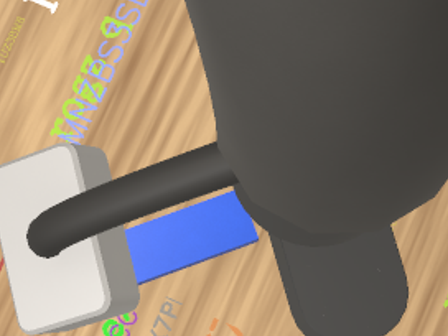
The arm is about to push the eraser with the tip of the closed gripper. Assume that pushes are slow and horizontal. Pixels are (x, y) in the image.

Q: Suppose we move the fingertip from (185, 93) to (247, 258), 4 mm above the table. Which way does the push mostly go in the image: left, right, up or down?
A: down

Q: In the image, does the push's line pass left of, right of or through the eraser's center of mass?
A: Right of it

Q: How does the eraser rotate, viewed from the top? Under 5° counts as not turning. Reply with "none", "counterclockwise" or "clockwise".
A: clockwise
